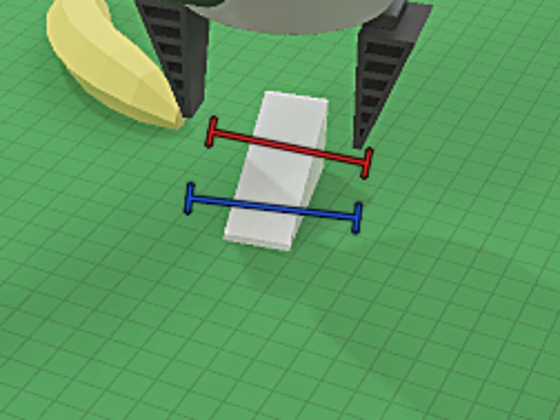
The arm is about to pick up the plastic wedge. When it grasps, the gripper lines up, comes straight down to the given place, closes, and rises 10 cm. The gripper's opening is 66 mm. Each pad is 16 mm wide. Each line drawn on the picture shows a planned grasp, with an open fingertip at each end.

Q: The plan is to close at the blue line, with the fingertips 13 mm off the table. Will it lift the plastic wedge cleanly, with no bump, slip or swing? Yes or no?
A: No
